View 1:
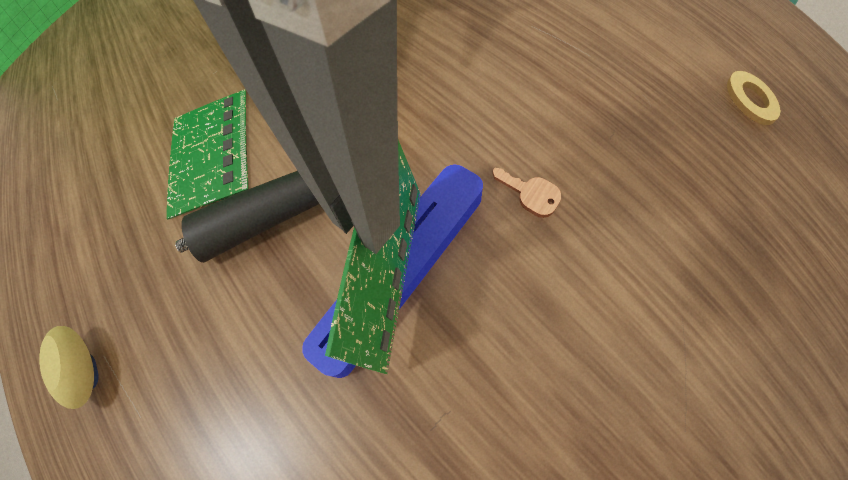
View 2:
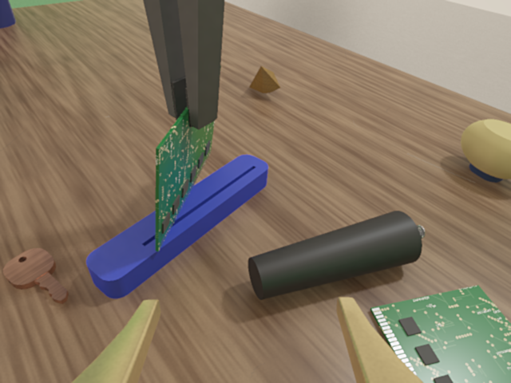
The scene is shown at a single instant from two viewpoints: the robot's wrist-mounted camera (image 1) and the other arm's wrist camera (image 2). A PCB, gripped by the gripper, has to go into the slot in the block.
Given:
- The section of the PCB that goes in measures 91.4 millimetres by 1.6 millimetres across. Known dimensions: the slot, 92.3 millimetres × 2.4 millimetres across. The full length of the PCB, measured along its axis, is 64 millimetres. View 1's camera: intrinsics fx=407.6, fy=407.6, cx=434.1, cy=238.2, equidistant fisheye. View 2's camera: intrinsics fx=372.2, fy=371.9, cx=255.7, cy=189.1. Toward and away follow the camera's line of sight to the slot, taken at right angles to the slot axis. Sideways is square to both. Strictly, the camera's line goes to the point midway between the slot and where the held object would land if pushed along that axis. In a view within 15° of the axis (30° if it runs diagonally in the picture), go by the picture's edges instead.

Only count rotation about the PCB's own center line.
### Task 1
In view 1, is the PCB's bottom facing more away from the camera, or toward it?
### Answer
Away
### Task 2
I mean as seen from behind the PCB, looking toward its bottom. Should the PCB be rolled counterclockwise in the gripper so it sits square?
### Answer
No
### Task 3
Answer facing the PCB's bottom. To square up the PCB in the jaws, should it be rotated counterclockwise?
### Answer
Yes
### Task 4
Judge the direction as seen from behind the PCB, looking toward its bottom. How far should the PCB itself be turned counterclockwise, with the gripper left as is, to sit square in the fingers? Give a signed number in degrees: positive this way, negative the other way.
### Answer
-27.4
